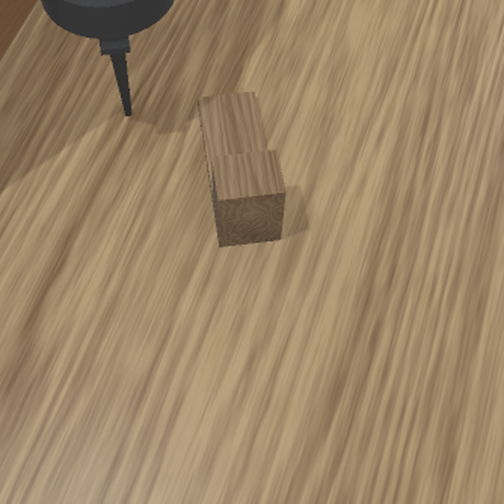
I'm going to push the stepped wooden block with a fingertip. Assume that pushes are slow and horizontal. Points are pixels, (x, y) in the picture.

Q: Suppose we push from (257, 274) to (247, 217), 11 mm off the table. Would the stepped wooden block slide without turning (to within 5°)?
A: Yes
